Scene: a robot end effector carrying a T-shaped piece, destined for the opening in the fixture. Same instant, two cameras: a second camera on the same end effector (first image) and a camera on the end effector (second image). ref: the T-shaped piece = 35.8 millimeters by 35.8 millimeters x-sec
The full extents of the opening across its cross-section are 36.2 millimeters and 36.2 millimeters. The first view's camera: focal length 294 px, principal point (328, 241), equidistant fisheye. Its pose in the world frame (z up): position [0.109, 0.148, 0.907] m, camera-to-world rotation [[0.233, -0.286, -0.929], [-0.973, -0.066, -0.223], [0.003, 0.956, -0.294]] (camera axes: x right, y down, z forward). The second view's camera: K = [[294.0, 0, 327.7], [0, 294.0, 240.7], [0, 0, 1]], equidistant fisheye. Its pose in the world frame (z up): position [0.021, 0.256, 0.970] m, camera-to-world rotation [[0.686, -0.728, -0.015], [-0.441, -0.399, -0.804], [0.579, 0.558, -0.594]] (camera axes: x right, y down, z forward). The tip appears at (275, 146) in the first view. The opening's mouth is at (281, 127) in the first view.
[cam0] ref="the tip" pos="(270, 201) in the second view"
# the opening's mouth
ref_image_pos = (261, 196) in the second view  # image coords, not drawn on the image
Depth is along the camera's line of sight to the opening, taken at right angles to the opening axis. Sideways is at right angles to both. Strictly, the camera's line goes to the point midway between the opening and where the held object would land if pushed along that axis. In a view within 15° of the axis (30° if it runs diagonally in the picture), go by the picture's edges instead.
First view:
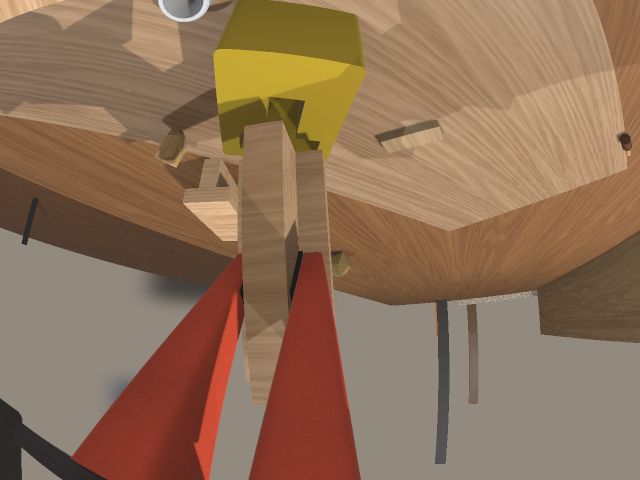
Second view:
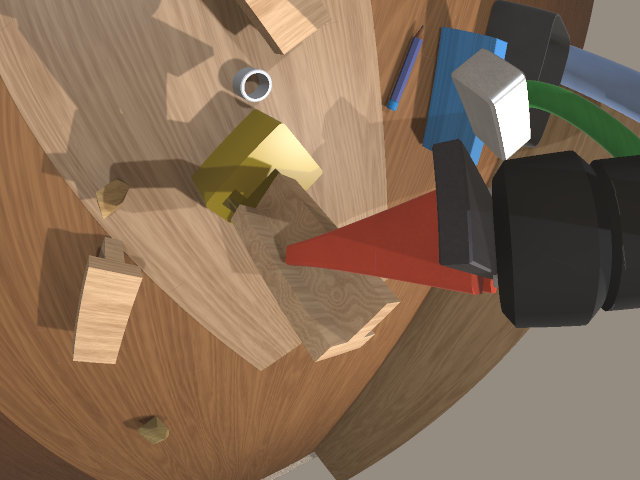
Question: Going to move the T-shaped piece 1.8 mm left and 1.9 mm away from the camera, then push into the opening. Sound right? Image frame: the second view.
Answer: No. Swing the T-shaped piece's rear end 6° right and 6° toward the camera, pivoting on its tip. Turn it 18° clockwise, as seen from its rear end. Then make that move, and slide it straight in.
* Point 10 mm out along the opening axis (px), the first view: (279, 146)
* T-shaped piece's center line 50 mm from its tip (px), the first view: (278, 274)
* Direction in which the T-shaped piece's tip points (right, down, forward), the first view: [-0.07, -0.98, 0.17]
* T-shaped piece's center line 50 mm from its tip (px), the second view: (315, 262)
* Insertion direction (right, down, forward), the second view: [-0.58, -0.56, 0.59]
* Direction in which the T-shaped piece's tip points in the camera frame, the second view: [-0.54, -0.67, 0.51]
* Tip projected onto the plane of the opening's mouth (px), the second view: (262, 192)
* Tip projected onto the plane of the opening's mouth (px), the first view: (277, 124)

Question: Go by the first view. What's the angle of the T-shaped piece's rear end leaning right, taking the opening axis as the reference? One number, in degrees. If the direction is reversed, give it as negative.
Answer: +5

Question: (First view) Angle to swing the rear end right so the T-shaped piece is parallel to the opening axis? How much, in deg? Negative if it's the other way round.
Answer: -5
